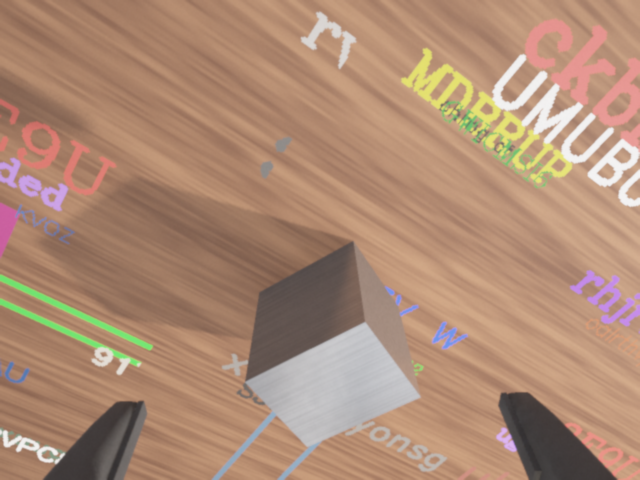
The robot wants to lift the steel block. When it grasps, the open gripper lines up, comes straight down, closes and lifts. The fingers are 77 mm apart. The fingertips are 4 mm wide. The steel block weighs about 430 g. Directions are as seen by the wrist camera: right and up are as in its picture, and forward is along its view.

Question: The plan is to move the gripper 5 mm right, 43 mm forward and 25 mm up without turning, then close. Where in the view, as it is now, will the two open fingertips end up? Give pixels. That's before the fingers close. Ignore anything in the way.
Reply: (212, 278) and (466, 272)

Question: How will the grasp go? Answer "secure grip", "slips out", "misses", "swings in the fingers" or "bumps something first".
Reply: slips out

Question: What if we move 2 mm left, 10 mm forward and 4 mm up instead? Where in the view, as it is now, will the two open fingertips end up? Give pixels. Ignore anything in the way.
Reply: (154, 374) and (477, 367)
